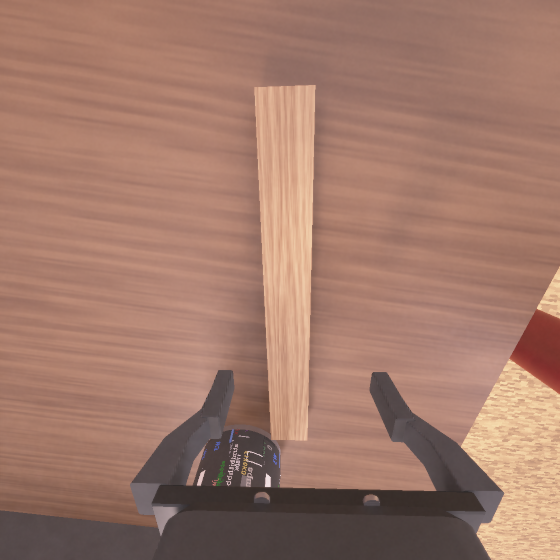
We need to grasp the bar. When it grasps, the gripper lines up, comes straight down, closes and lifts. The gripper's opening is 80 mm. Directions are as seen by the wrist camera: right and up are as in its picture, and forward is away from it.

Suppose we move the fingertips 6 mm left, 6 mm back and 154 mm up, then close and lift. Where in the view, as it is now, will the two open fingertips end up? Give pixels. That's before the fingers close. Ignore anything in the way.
(220, 112) and (362, 110)

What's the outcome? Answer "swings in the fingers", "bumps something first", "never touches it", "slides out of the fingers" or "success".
success

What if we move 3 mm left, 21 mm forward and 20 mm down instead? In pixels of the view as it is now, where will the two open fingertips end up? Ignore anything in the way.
(235, 396) and (353, 398)

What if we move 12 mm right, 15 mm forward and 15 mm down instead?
(257, 392) and (380, 393)

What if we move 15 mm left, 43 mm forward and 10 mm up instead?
(225, 343) and (328, 344)
